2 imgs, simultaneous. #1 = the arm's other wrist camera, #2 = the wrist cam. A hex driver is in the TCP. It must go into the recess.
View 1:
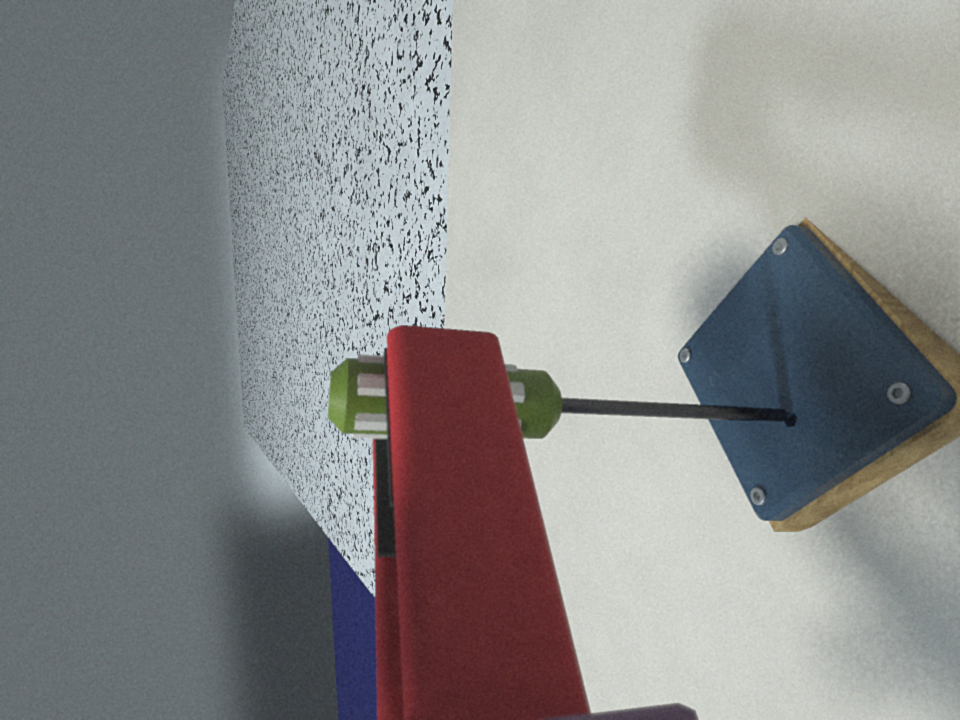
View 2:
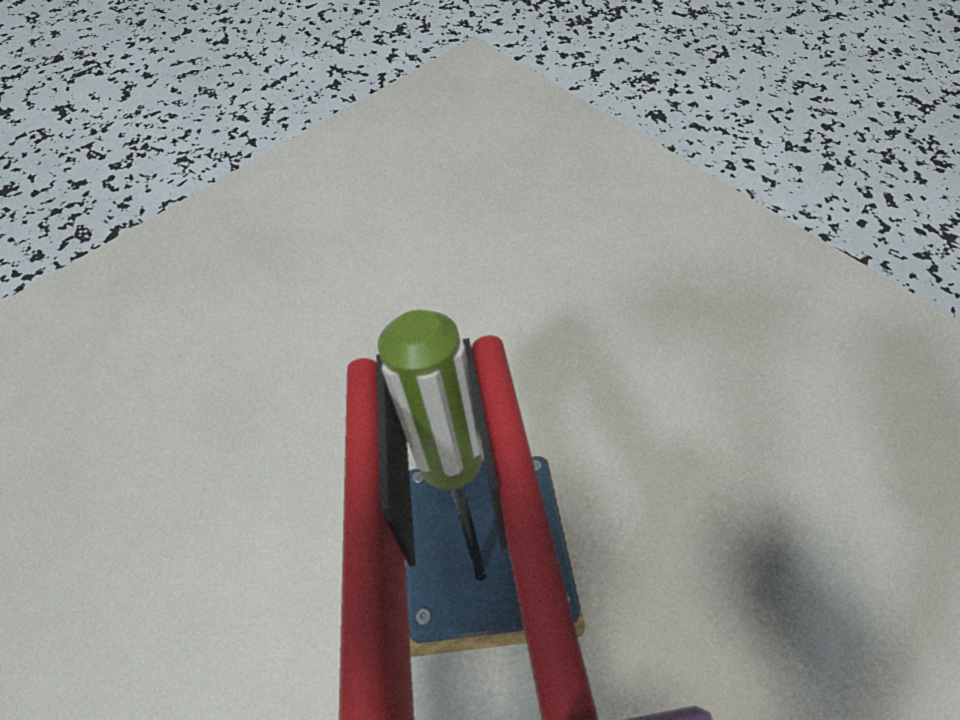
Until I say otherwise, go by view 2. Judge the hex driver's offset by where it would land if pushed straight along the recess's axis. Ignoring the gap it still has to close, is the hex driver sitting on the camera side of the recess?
No
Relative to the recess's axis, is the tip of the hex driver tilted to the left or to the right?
right
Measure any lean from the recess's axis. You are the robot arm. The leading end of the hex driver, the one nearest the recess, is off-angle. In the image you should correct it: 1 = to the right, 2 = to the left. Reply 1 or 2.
2
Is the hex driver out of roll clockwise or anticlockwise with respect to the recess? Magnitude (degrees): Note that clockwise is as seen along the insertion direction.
anticlockwise, 2°
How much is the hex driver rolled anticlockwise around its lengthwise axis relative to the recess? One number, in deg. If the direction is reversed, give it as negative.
+2
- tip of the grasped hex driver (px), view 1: (782, 415)
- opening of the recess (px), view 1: (790, 419)
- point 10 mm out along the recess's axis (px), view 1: (759, 416)
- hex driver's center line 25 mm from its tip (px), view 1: (697, 411)
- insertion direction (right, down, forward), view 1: [0.94, 0.11, 0.33]
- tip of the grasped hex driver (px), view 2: (479, 569)
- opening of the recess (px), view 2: (480, 575)
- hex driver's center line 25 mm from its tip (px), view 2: (470, 535)
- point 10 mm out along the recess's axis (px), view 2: (479, 562)
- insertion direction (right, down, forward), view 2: [0.03, 0.68, 0.73]
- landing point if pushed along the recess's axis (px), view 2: (479, 571)
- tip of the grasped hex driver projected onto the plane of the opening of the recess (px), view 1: (787, 415)
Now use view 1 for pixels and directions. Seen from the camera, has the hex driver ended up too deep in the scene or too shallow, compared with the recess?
Too deep
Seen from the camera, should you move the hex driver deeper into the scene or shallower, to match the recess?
Shallower
